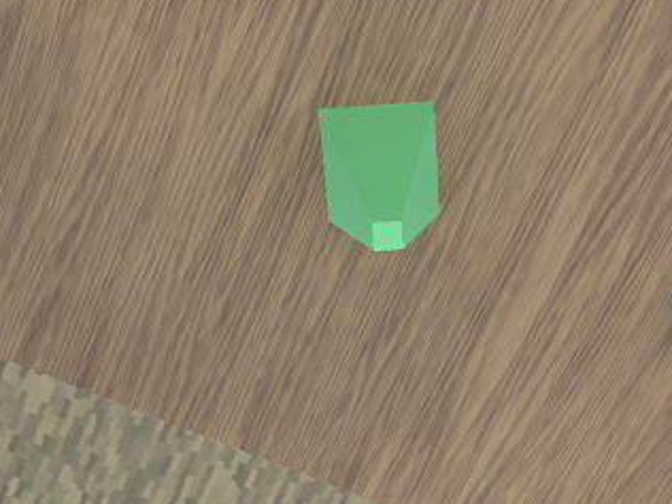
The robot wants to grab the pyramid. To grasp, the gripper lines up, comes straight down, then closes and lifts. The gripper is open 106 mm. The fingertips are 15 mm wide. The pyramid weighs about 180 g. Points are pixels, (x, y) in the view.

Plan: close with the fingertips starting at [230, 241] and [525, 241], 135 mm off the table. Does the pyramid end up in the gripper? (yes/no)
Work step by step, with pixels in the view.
Way in: clear.
The fingers overlap it by 6 mm from their tips.
Width at the pads: 12 mm
Once gripped, the pads press on it about 10° from head-on.
Weight: about 180 g
Center of mass: [381, 178], 2 mm horizontally from the middle of where it's gripped
The pads can hold that.
Answer: yes
